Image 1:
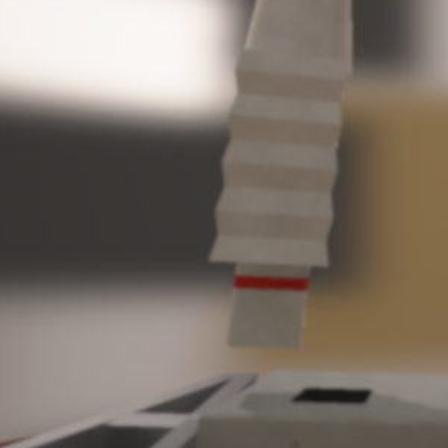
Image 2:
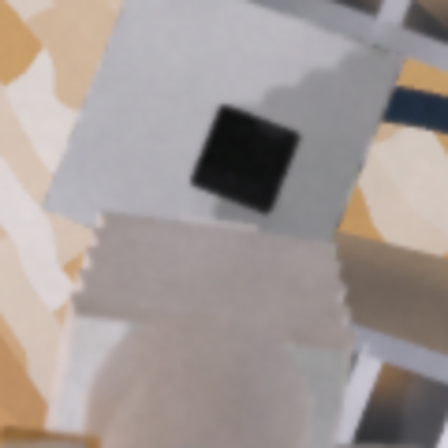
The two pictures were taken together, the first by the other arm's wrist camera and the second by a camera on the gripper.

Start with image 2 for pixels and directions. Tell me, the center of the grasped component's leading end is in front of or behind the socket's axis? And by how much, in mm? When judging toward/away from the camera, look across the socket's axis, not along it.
Behind, 7.8 mm

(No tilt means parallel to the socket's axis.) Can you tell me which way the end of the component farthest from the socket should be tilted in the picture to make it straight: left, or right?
Left

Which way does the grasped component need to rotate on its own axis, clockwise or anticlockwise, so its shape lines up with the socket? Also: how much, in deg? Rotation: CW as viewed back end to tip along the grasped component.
Clockwise, 11.7 deg

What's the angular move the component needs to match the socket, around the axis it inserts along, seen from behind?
11.7 degrees clockwise

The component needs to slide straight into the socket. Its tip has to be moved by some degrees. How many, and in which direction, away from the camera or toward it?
1.8 degrees, toward the camera.

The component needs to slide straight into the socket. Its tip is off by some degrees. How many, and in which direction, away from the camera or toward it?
1.8 degrees, away from the camera.

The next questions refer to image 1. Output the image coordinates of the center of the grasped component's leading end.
[266, 340]

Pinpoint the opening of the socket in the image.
[333, 395]

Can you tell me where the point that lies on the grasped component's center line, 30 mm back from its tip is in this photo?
[297, 77]

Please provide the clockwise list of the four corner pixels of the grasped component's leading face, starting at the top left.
[235, 332], [302, 334], [300, 349], [225, 347]

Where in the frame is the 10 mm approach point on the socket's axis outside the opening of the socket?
[340, 297]

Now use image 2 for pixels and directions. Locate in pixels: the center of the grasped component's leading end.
[209, 262]

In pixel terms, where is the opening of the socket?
[245, 159]

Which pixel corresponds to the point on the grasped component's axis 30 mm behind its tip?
[197, 412]

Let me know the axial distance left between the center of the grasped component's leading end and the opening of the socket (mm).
5.3 mm

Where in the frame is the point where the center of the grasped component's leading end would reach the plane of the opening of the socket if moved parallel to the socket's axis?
[216, 243]

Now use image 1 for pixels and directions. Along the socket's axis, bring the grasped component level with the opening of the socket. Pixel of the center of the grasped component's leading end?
[261, 393]

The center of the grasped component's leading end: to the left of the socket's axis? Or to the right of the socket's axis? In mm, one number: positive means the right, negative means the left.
-7.6

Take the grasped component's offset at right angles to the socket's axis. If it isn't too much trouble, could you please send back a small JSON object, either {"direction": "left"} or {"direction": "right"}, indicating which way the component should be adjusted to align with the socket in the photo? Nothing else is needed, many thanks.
{"direction": "right"}
